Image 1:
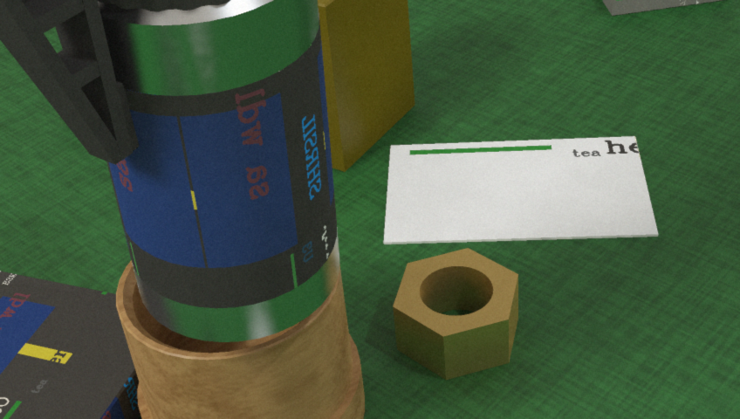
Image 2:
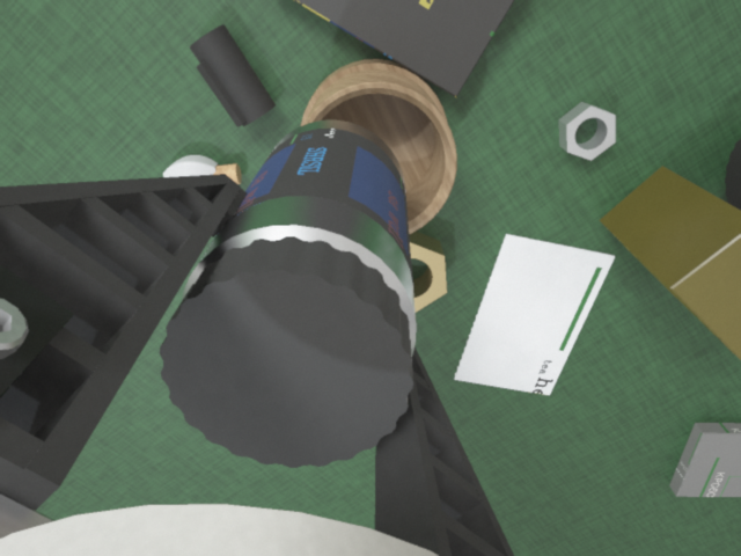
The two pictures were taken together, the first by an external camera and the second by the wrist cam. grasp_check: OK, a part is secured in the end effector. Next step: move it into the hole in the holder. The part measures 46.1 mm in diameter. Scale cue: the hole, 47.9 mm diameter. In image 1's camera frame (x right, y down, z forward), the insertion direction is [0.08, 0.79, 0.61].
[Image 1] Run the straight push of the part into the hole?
No. Tilt the part's tail end 2 degrees away from the camera, pivoting on its leading end. Move the part 3 mm left and 14 mm away from the camera. Then guide it straight in.
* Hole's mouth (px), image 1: (228, 277)
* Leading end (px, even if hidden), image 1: (240, 274)
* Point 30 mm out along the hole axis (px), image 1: (206, 179)
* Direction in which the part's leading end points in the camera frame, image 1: [0.05, 0.77, 0.64]
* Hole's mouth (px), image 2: (375, 167)
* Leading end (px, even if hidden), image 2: (334, 190)
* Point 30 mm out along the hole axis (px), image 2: (377, 197)
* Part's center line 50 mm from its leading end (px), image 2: (316, 262)
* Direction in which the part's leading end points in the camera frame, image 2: [0.03, -0.50, 0.87]
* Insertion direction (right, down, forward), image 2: [-0.01, -0.47, 0.88]
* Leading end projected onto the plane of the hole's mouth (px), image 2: (335, 179)
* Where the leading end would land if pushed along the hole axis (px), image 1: (248, 312)
